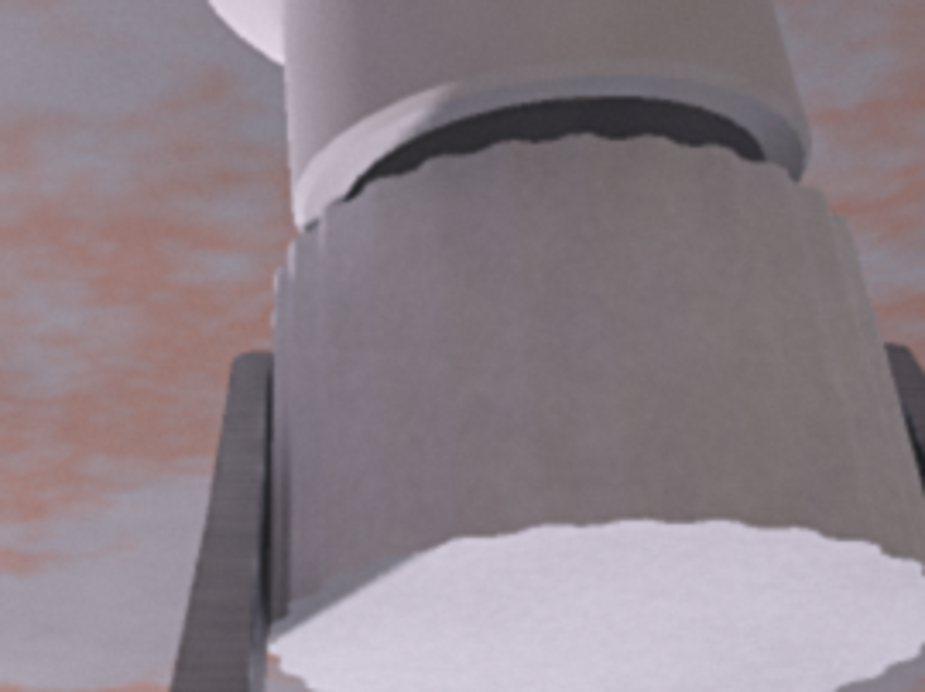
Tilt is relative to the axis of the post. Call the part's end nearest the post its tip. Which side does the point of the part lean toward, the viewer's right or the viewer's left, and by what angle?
The viewer's right, 2°

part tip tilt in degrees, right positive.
2

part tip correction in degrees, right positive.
-2

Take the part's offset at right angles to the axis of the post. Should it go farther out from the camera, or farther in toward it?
Farther in toward the camera, 9.2 mm.

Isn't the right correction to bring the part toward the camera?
Yes

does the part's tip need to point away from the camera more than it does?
no
